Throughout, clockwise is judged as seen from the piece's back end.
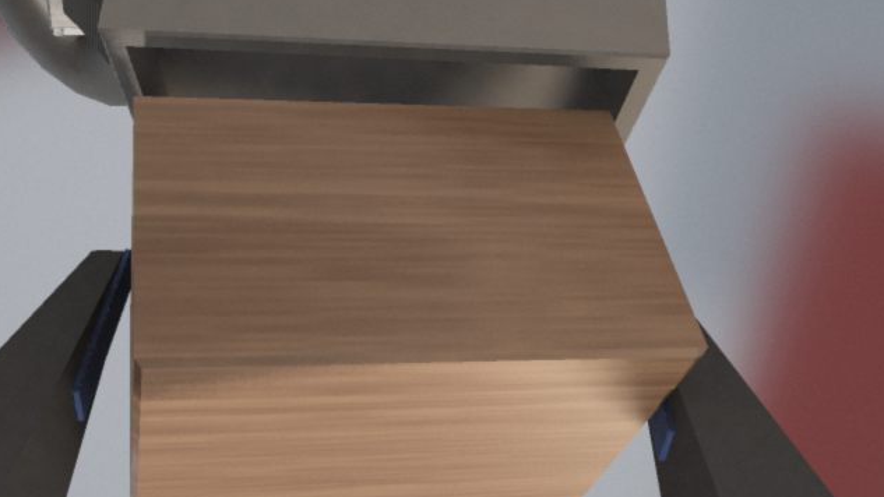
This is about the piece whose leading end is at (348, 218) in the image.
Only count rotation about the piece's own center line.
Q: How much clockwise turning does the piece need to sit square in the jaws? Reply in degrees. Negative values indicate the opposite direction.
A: -10
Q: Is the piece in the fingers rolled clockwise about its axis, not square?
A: Yes
